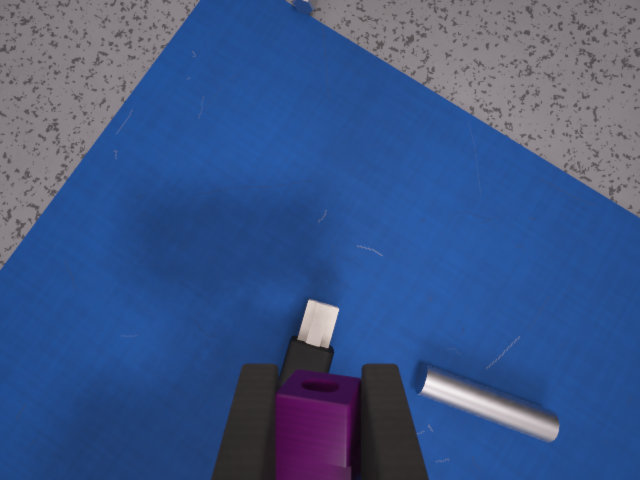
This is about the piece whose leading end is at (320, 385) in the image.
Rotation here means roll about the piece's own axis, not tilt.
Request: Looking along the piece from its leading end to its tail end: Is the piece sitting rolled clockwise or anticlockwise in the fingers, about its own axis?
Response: Clockwise

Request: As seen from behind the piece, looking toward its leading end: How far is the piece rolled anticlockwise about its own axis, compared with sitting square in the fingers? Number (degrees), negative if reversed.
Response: 17

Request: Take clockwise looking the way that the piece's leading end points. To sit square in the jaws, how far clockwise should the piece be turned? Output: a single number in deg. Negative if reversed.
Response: 17
